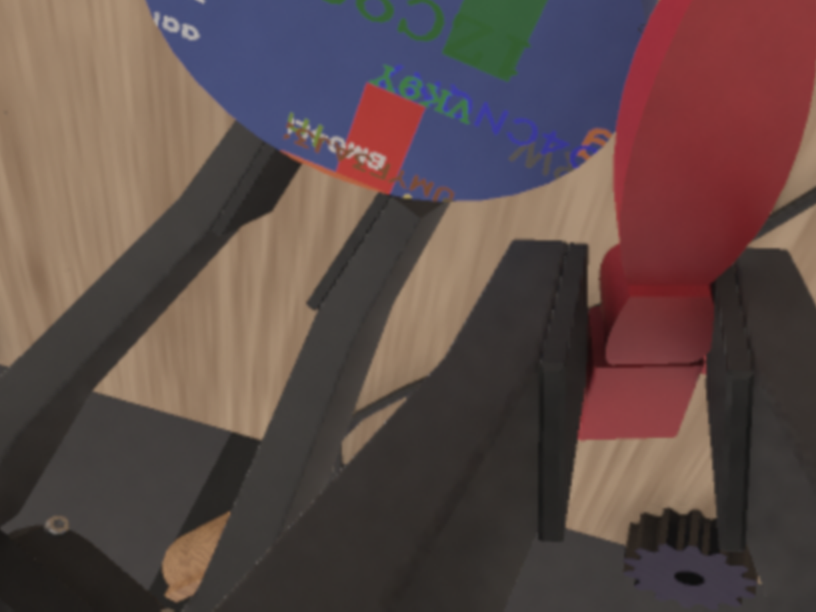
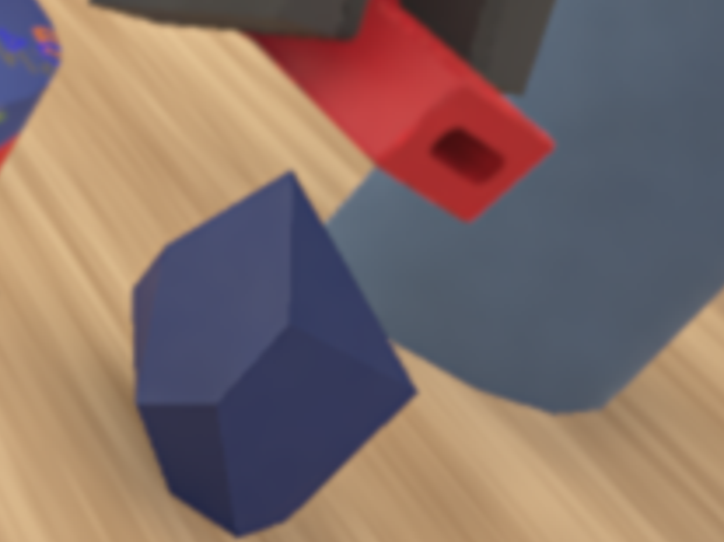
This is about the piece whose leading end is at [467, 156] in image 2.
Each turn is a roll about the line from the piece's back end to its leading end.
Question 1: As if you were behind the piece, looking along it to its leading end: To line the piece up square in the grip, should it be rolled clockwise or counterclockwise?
clockwise
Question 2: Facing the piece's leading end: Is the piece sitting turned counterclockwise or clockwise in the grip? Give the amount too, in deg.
clockwise, 8.7°
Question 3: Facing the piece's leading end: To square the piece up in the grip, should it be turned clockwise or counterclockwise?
counterclockwise
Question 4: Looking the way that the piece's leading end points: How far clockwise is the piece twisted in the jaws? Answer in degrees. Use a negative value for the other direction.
-8.7
